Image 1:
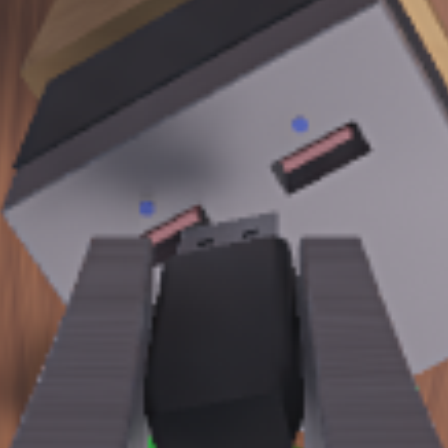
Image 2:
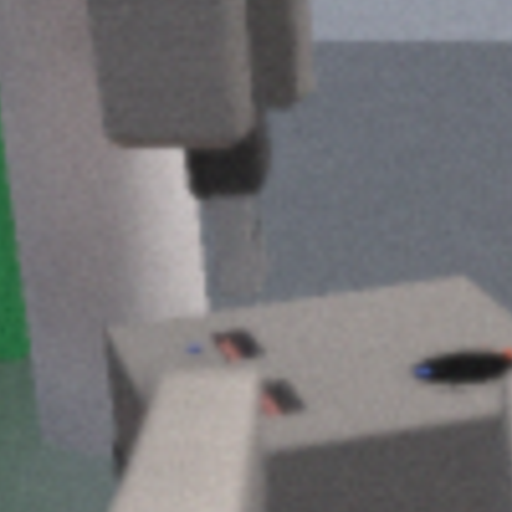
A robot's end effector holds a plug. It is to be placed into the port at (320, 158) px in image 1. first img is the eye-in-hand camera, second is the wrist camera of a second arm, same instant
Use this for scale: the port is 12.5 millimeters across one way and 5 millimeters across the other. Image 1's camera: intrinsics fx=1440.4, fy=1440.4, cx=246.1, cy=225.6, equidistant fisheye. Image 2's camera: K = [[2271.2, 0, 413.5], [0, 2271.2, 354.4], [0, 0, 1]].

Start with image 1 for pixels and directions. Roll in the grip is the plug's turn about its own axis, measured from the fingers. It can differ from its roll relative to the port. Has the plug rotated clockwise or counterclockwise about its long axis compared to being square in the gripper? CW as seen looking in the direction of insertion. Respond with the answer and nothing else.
Counterclockwise
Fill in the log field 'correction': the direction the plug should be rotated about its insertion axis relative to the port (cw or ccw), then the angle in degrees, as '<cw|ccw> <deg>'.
ccw 17
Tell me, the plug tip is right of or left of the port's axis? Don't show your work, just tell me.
Left
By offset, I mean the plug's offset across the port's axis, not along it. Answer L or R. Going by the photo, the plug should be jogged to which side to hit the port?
R
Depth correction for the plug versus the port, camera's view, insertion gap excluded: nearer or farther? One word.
nearer
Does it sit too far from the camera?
Yes.
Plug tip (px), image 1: (233, 236)
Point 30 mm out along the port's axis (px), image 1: (334, 256)
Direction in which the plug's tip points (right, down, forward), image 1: [0.02, -0.38, 0.93]
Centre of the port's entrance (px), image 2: (237, 344)
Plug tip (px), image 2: (244, 281)
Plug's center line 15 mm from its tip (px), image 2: (228, 156)
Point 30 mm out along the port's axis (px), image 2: (213, 105)
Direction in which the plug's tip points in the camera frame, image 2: [0.10, 0.95, 0.31]
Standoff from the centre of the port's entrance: 0.011 m
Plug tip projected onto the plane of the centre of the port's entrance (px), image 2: (253, 373)
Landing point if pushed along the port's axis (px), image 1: (233, 200)
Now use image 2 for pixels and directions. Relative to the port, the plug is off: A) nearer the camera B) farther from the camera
A
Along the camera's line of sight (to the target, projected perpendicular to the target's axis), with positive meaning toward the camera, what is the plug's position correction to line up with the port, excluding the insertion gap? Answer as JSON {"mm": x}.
{"mm": -12}
